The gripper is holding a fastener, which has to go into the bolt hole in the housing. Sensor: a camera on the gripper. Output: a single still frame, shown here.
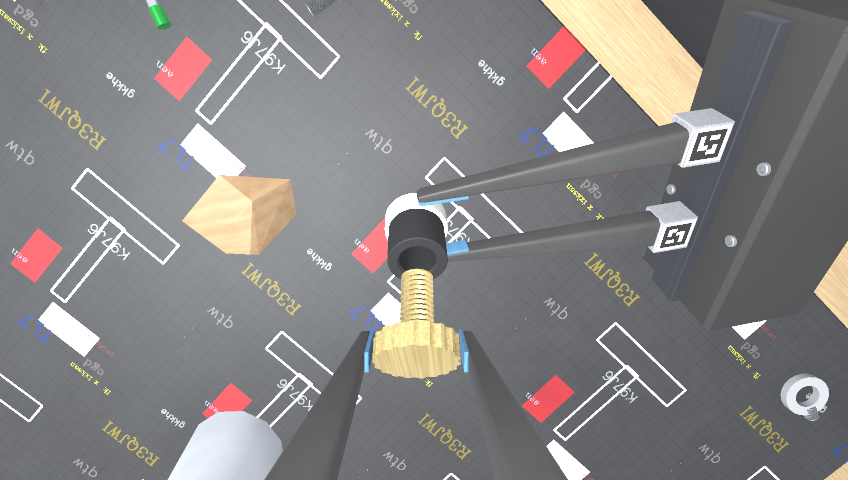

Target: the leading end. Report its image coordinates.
x=417, y=276
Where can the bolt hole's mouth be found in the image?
x=417, y=261
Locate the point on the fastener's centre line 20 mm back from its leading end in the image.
x=416, y=326
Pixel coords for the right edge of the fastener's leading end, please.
x=432, y=276
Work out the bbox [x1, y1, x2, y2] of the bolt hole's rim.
[399, 247, 435, 275]
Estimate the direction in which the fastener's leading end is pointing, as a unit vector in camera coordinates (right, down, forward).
[-0.01, -0.80, 0.59]
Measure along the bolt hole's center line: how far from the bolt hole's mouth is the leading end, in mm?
2.2 mm
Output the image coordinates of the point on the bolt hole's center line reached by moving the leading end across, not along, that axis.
x=417, y=265
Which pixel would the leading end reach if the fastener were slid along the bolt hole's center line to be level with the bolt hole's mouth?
x=416, y=272
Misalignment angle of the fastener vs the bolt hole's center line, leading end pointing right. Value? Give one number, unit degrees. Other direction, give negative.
2
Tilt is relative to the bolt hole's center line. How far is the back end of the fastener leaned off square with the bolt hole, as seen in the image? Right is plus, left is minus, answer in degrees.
-2°
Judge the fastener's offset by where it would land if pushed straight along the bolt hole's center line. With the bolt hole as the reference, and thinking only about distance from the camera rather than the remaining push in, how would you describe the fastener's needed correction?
Closer to the camera
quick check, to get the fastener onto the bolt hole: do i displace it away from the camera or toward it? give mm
toward the camera, 5.3 mm
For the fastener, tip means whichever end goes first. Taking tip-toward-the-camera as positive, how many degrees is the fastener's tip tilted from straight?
15 degrees
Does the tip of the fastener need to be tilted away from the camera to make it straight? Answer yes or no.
yes
